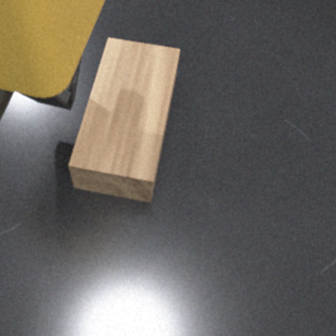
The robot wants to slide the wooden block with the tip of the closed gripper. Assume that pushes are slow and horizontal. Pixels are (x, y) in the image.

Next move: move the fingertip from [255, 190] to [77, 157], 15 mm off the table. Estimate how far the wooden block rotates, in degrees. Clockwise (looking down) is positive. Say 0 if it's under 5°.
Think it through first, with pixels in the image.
In the image, it goes mostly left.
The center of mass is at [128, 116]. Projected to the push's height, it's at [128, 111].
The push's line passes below the center of mass.
Pushing left, below the center of mass, turns it clockwise.
Answer: 48
